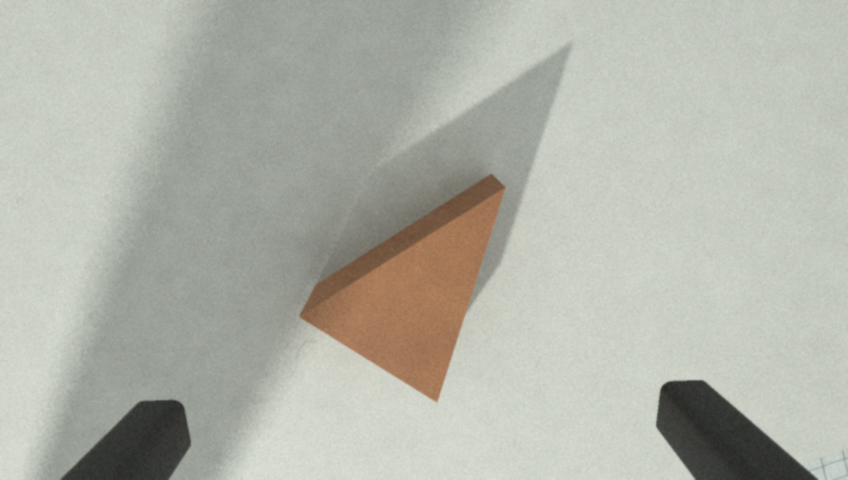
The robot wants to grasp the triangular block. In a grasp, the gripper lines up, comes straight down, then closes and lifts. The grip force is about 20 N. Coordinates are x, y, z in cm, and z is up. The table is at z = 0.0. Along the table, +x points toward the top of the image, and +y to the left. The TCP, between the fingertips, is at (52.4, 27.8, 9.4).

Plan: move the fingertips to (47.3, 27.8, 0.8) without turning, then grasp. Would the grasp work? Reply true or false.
false
